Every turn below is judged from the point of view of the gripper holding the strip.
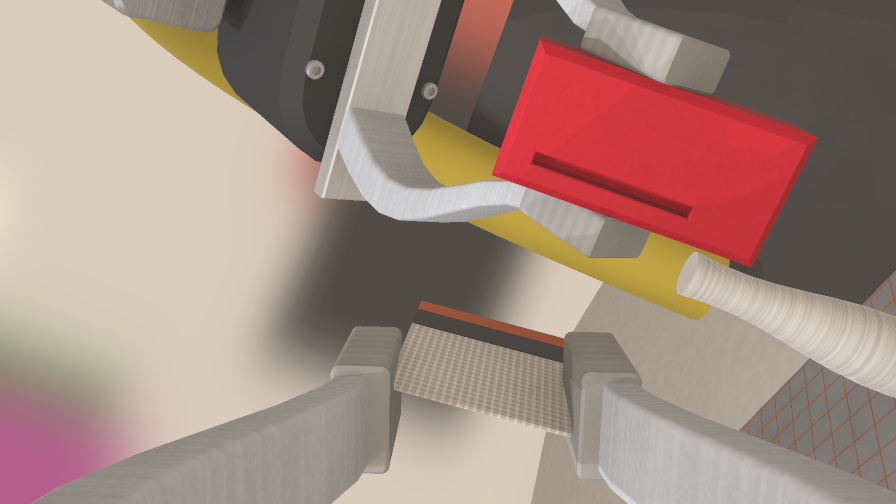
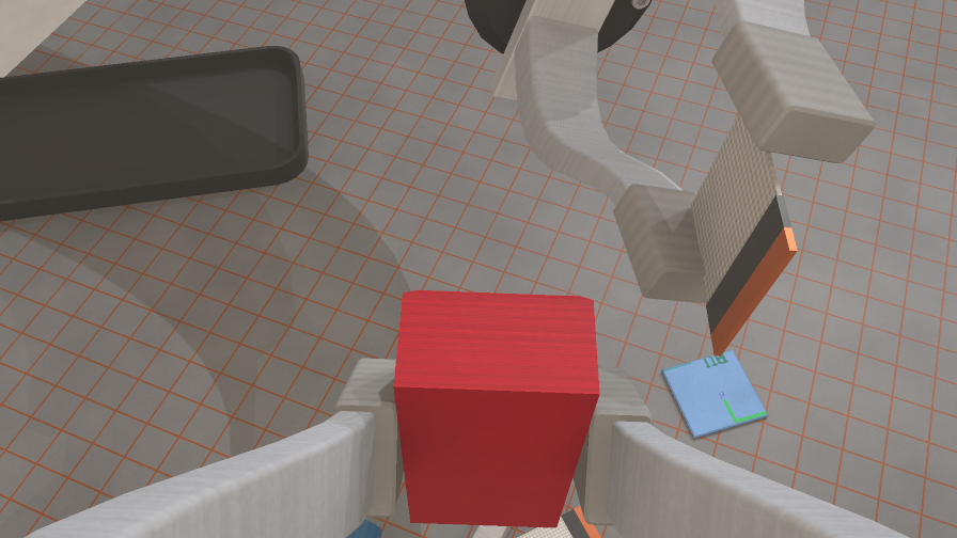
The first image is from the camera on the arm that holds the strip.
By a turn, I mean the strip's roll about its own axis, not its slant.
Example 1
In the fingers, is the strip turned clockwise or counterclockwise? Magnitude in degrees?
Clockwise, 12.1°
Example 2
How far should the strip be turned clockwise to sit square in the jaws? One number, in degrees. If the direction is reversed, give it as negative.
-12.1
